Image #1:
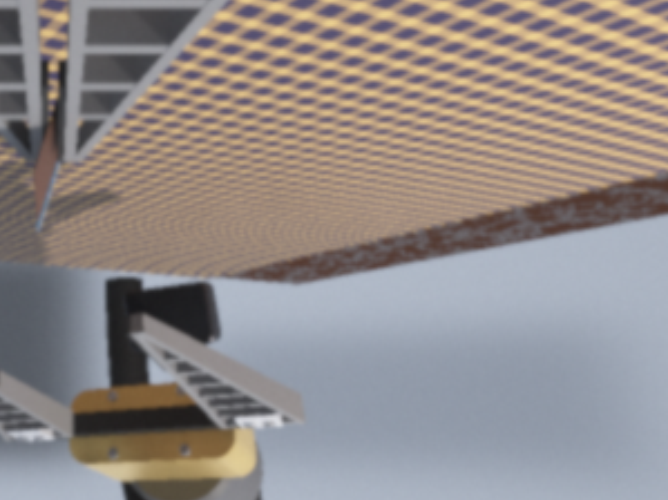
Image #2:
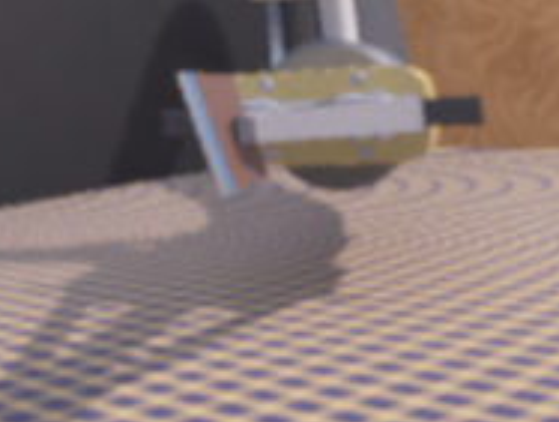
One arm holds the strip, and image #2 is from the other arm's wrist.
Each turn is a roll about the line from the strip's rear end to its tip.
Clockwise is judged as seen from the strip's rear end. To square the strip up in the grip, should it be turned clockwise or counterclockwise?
counterclockwise

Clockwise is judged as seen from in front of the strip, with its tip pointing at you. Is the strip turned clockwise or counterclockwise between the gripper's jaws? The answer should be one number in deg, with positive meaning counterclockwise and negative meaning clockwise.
16

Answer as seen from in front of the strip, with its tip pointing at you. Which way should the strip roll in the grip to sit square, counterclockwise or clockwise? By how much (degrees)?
clockwise, 16°
